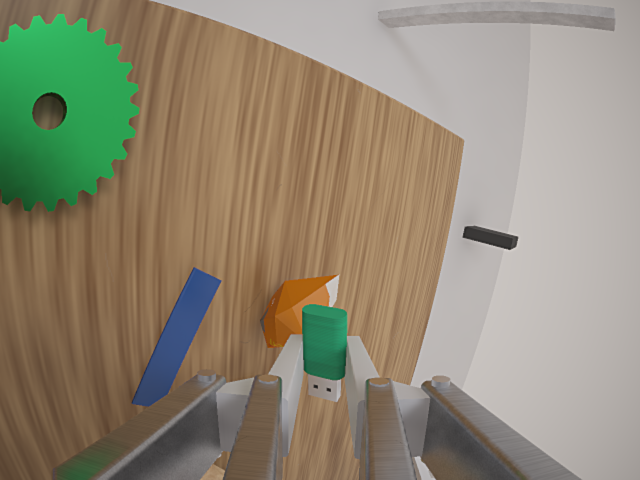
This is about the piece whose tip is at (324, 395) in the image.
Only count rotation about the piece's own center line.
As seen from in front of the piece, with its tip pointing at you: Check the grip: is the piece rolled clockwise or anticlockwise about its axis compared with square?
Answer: anticlockwise
